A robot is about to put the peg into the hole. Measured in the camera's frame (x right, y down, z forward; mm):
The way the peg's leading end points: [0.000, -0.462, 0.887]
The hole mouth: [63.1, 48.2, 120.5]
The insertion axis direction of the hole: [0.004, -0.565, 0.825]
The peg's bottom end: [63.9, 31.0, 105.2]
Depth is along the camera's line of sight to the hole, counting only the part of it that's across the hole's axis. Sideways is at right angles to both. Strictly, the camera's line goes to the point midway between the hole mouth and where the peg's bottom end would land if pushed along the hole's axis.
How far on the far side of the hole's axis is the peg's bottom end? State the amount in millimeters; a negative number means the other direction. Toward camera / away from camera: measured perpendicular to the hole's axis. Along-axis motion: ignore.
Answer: -18.7
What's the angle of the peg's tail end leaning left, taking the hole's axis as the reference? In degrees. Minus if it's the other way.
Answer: -4
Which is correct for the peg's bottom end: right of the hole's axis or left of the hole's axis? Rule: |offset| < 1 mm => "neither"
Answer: Right
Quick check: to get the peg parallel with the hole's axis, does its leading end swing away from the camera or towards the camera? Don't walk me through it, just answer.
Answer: Towards
